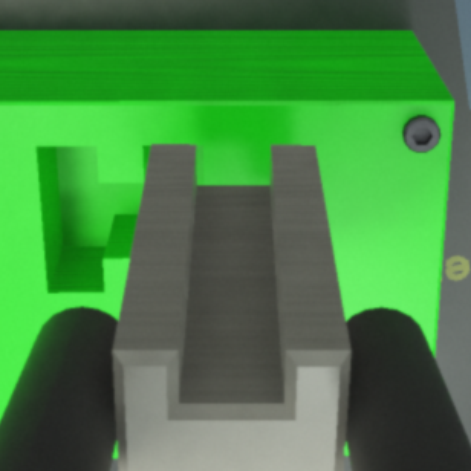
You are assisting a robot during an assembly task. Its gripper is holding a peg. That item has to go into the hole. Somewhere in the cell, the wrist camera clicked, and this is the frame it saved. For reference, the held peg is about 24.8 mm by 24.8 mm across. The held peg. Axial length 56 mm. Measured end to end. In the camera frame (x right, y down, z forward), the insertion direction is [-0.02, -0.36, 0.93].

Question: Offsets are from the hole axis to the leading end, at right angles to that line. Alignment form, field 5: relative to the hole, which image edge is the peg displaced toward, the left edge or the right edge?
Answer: Right edge
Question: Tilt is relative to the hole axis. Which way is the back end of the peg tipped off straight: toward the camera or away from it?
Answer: The back end is tipped away from the camera.
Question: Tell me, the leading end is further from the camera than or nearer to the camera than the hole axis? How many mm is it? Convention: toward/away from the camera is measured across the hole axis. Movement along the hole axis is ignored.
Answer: nearer, 11.5 mm
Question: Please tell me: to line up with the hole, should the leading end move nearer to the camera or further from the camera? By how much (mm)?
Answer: further, 11.5 mm
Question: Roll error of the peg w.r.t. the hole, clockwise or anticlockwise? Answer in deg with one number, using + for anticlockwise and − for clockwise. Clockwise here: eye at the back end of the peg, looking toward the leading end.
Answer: -1
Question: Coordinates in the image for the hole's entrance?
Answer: [123, 221]
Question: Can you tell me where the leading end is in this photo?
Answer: [233, 213]
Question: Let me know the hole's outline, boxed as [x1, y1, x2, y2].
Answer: [37, 145, 205, 293]
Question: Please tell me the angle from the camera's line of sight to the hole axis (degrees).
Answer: 26°
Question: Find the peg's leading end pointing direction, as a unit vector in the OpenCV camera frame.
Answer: [-0.02, -0.40, 0.92]
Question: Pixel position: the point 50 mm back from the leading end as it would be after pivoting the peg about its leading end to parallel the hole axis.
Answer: [232, 402]
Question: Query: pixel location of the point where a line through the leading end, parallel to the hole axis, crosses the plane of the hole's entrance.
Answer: [233, 173]
